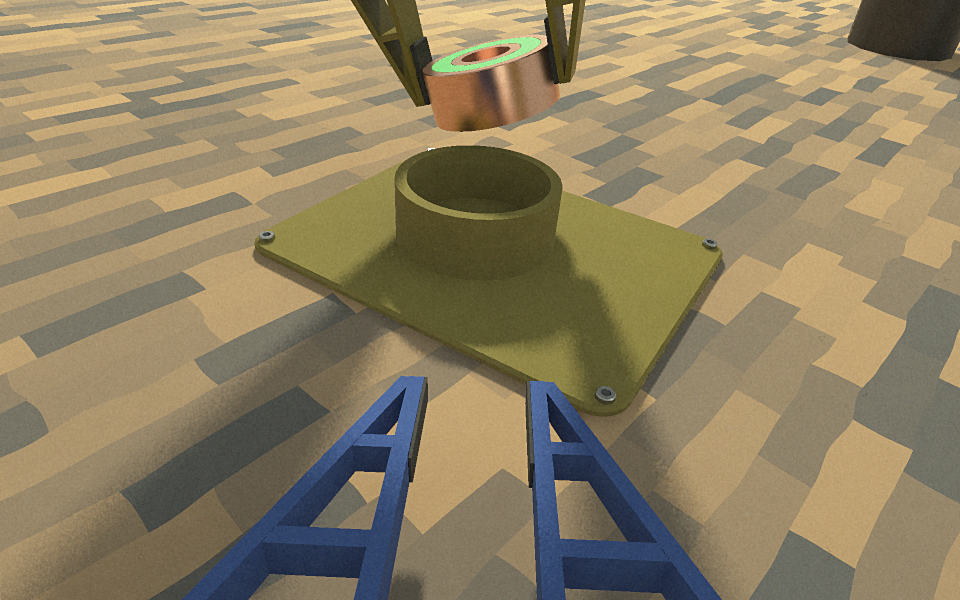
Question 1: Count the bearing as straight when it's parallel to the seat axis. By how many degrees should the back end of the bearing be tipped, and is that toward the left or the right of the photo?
16.5°, toward the right.
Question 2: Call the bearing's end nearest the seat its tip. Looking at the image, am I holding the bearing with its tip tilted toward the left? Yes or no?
No
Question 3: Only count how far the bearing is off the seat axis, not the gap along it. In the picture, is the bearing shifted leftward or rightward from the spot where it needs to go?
It's shifted rightward.
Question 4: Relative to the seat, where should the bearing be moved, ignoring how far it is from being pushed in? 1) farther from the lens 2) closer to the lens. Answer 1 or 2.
2
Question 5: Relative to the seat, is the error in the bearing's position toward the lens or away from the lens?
Away from the lens
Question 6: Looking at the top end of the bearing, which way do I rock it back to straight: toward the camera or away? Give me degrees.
Toward the camera, 3.2°
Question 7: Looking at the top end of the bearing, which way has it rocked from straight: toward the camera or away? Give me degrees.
Away from the camera, 3.2°
